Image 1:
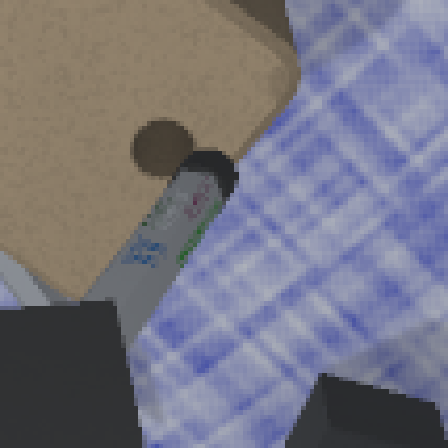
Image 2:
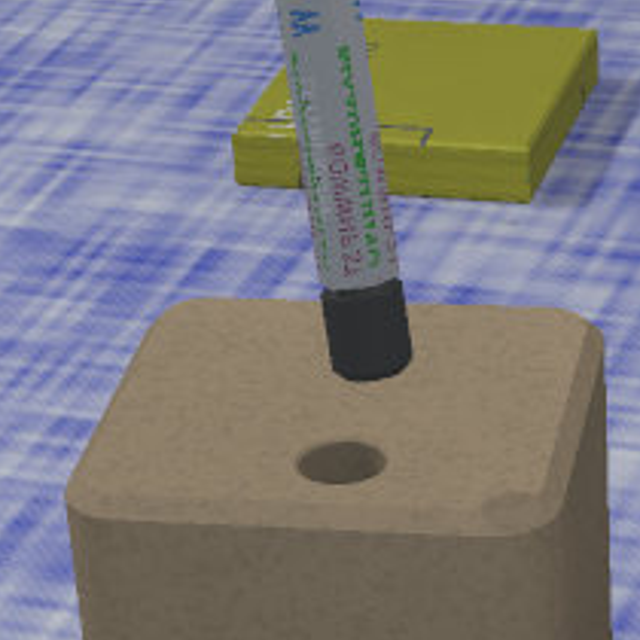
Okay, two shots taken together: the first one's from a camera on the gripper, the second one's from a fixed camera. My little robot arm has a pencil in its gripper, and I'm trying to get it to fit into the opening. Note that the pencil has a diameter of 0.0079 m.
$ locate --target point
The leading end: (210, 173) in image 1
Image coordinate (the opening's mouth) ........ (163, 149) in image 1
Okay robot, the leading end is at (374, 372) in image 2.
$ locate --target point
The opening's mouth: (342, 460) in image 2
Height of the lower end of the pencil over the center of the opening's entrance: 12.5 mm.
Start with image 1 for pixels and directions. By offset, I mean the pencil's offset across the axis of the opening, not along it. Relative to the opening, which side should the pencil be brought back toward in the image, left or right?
Left

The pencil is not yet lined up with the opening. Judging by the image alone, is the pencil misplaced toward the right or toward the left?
Toward the right

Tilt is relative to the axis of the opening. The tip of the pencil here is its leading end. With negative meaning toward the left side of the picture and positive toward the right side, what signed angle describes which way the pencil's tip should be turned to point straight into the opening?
-13°

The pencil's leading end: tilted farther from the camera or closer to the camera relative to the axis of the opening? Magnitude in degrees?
Farther, 2°
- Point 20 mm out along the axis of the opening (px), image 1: (161, 201)
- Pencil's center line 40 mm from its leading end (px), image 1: (129, 289)
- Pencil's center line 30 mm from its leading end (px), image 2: (327, 65)
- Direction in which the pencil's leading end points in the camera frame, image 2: [0.16, 0.94, 0.30]
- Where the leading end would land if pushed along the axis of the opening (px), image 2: (381, 484)
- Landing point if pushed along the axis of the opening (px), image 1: (209, 142)

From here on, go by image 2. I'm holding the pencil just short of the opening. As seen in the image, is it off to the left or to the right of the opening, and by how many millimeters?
To the right, 3.7 mm

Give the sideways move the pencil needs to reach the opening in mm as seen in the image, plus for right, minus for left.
-3.7 mm
